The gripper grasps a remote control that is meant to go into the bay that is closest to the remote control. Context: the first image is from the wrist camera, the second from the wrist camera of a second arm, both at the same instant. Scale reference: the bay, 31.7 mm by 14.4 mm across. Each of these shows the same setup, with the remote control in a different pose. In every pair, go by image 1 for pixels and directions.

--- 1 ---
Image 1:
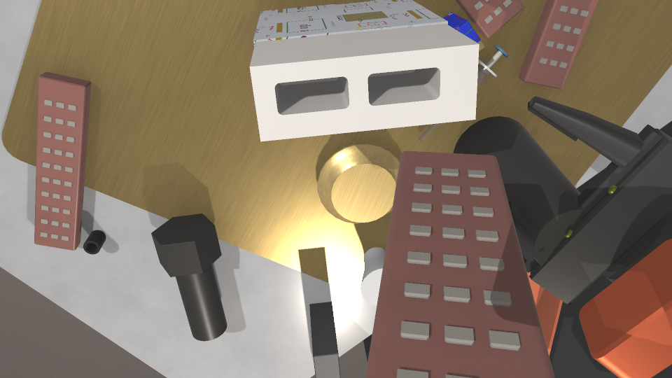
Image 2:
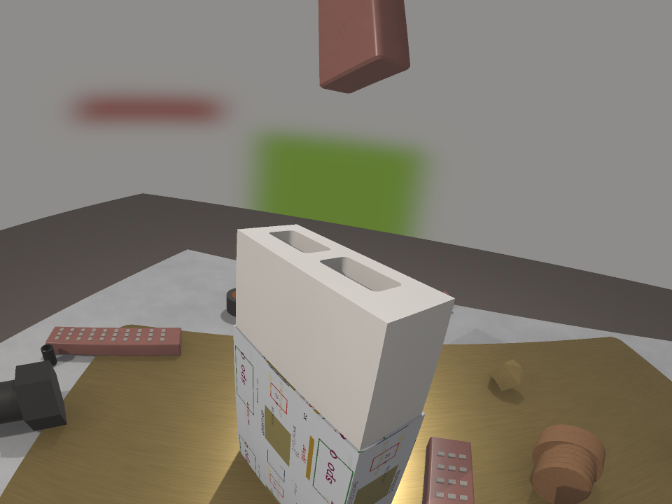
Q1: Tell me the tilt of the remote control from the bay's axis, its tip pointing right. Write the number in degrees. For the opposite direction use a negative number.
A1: 15
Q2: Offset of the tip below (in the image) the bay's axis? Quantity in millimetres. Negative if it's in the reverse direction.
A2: 10
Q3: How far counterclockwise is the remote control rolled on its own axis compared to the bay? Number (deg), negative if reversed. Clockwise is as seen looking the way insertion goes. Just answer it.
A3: -4
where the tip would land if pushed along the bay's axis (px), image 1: (405, 108)

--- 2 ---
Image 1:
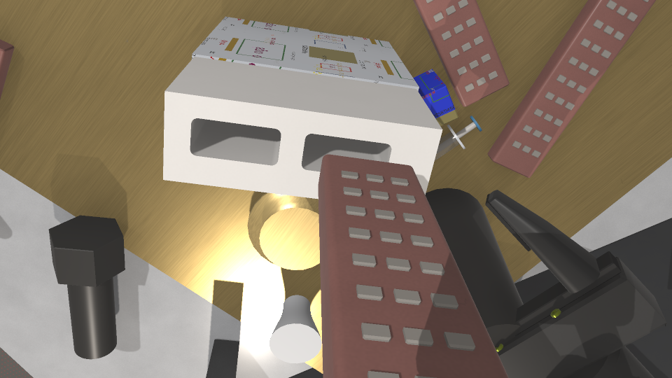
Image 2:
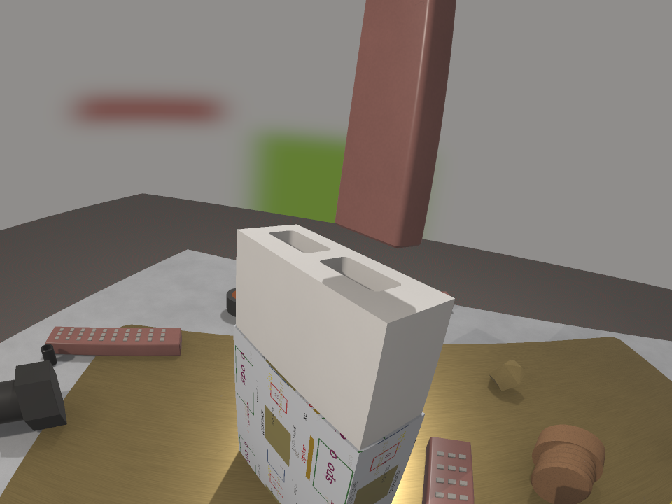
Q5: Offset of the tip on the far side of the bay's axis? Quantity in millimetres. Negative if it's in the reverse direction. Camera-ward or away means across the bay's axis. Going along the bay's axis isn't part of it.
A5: 2
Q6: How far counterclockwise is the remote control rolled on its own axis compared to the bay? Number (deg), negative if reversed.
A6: 0
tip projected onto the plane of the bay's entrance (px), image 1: (361, 158)

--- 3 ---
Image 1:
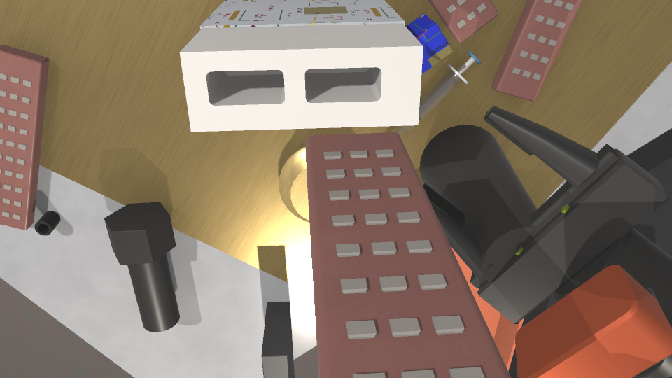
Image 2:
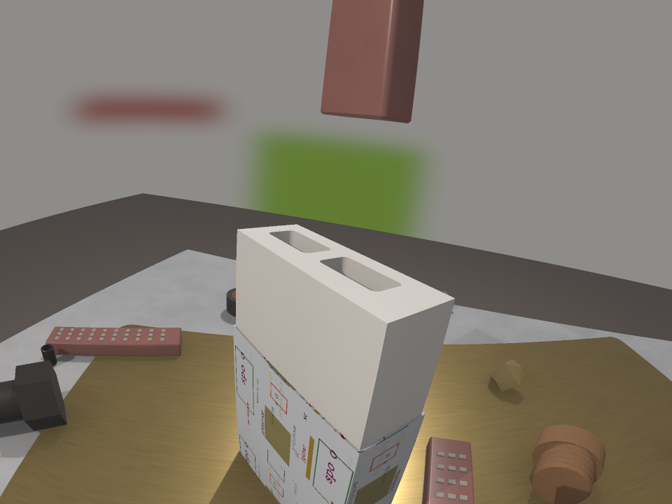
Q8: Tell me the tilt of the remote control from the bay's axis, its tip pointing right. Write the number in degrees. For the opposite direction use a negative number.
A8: -1
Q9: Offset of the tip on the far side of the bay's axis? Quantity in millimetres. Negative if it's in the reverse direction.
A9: 7
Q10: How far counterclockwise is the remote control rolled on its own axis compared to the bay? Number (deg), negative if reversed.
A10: 0
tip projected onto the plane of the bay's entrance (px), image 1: (342, 101)

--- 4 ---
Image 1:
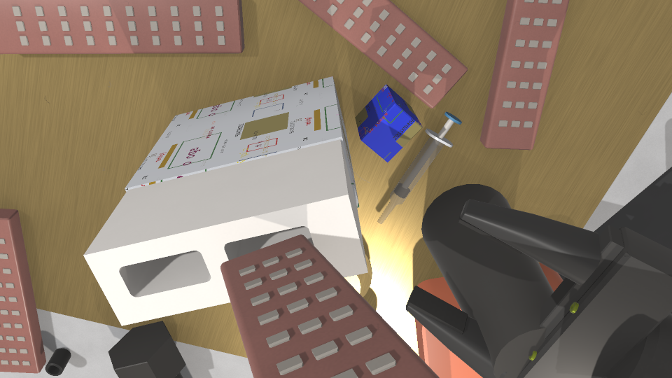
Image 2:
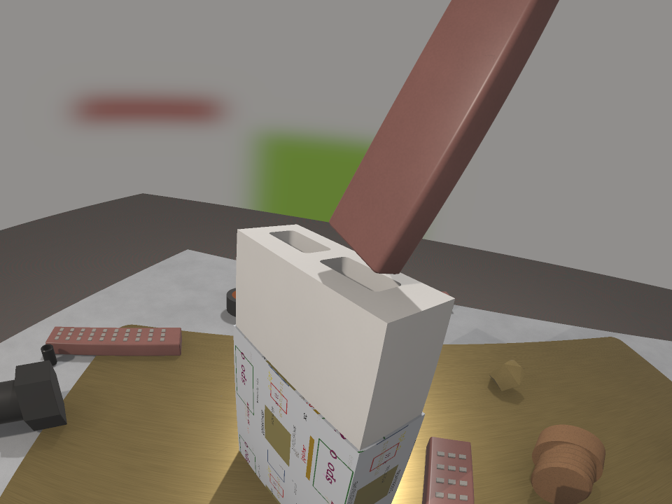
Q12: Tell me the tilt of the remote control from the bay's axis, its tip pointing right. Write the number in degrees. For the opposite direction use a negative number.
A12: -13
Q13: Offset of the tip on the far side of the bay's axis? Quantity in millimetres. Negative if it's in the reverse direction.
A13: 0
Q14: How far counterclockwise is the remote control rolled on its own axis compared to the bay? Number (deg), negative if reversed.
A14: 0
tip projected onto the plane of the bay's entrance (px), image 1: (269, 250)
